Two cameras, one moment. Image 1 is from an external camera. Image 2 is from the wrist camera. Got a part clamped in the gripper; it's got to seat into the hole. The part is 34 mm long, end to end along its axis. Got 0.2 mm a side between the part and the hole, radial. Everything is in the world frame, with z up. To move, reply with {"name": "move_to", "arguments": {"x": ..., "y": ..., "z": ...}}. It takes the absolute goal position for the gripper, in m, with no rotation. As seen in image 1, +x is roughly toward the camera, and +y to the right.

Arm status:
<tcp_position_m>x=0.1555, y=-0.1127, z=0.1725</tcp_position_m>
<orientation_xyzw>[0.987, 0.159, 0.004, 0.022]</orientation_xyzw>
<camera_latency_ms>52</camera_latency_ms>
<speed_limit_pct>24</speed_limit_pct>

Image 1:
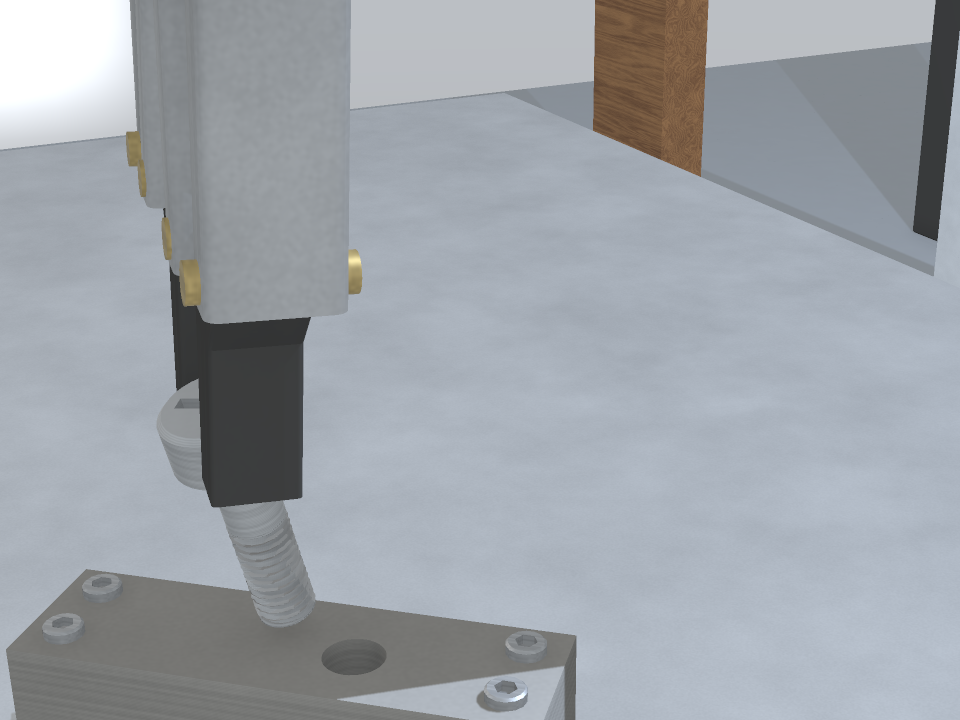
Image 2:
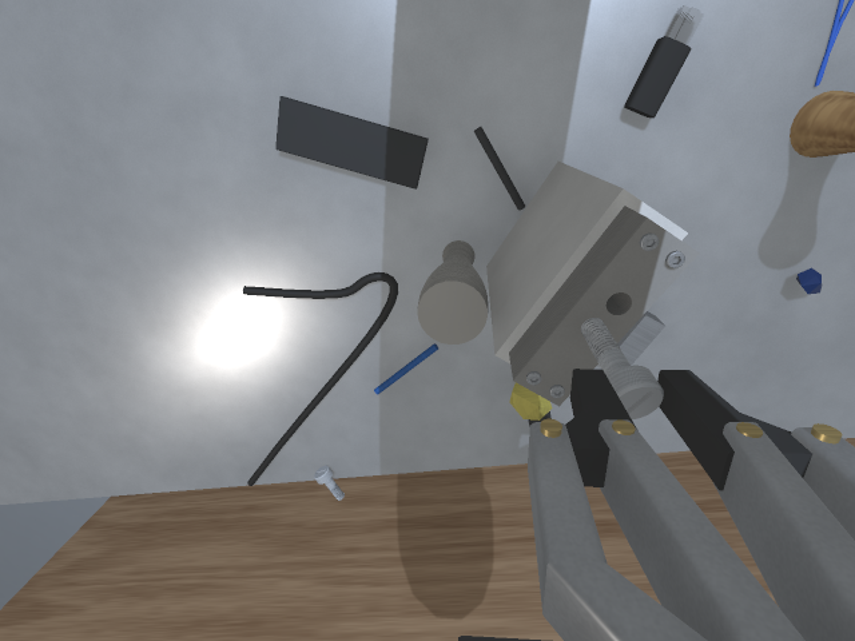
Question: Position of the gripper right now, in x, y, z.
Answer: x=0.1555, y=-0.1127, z=0.1725
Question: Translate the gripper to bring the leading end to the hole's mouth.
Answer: {"name": "move_to", "arguments": {"x": 0.1620, "y": -0.1035, "z": 0.1692}}
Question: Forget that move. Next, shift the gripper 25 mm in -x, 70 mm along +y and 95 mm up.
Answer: {"name": "move_to", "arguments": {"x": 0.1305, "y": -0.0427, "z": 0.2675}}
